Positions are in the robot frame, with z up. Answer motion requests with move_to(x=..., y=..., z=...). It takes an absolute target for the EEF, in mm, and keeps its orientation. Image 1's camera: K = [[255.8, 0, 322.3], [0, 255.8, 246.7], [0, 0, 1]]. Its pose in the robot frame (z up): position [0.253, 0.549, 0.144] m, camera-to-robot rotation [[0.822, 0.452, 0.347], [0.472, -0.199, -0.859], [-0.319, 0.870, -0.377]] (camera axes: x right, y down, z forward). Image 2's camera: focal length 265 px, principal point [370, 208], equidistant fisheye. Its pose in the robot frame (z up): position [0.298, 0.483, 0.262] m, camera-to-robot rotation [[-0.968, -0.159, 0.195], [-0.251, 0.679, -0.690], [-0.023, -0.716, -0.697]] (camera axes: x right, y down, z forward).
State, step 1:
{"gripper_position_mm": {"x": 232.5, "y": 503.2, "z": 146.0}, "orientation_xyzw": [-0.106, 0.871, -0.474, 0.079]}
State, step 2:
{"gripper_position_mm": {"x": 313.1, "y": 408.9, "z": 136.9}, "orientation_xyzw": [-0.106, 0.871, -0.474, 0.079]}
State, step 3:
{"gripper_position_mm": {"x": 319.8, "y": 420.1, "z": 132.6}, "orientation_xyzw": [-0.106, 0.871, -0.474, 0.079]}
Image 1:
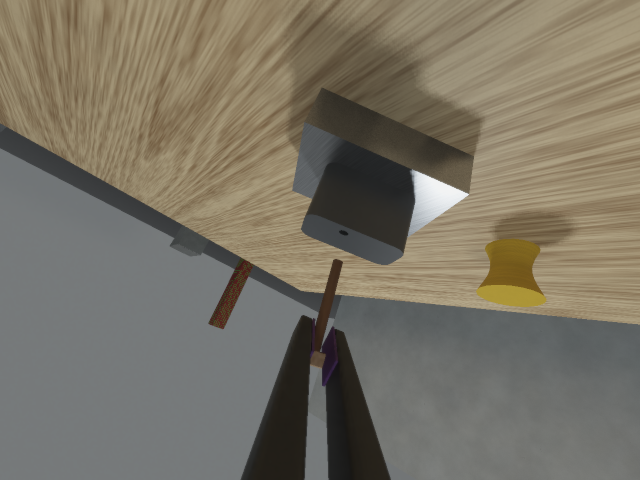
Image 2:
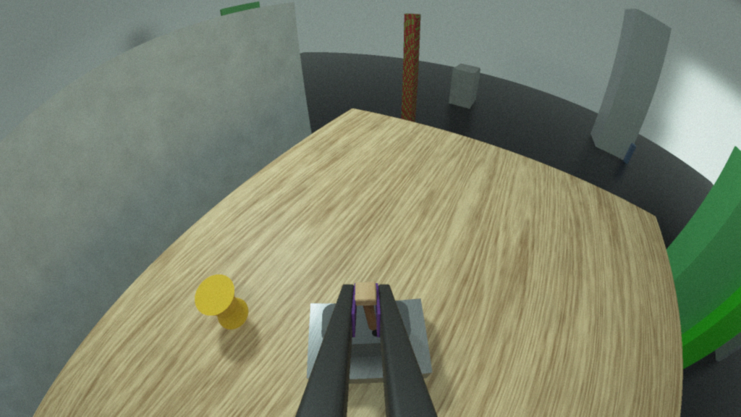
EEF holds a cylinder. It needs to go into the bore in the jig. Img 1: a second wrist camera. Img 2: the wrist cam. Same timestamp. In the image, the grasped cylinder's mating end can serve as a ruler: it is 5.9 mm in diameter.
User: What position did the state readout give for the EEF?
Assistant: {"x": 319.8, "y": 420.1, "z": 132.6}
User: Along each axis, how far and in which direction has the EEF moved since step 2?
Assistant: {"x": 6.7, "y": 11.2, "z": -4.3}
